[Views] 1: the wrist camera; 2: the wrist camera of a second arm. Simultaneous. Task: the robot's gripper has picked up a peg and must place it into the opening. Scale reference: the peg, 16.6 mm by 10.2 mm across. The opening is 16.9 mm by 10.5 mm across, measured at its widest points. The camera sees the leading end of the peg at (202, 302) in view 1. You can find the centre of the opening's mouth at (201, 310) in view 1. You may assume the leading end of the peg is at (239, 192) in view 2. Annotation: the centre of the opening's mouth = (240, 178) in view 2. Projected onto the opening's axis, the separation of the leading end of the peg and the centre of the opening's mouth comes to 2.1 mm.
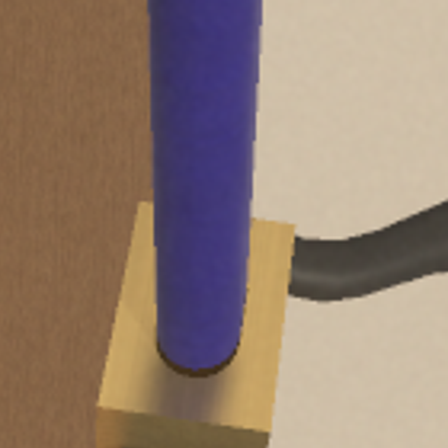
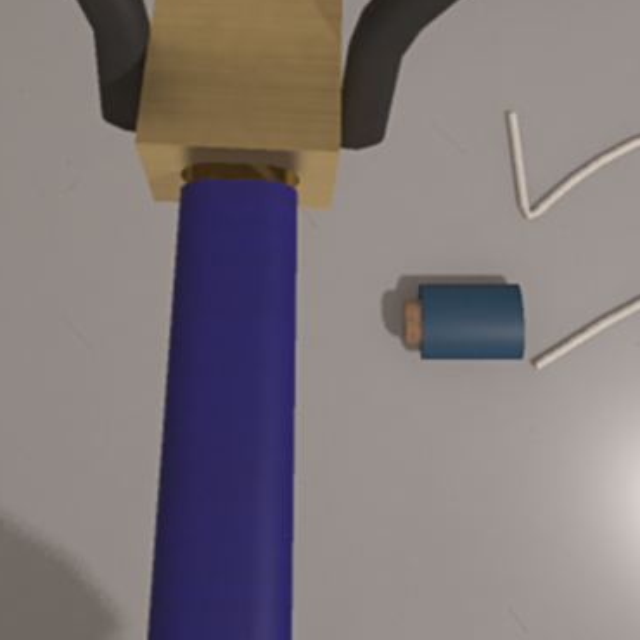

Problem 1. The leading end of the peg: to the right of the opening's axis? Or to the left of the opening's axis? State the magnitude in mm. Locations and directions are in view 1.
0.0 mm
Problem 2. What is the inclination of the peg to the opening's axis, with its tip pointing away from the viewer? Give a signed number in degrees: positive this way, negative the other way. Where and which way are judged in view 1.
1
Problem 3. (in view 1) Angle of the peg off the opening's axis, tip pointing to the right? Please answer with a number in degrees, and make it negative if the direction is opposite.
3
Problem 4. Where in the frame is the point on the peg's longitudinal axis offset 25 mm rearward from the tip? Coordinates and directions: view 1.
(204, 195)
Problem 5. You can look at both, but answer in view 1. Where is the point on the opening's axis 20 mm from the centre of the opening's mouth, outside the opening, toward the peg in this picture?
(212, 225)
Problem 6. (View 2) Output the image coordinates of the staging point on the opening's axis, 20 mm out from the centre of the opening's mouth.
(229, 319)
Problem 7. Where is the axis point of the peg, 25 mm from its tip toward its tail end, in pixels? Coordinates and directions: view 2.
(231, 376)
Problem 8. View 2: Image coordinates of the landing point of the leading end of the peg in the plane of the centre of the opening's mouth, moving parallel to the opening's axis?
(240, 178)
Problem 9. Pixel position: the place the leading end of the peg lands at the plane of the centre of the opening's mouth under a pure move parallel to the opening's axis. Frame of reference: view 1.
(201, 310)
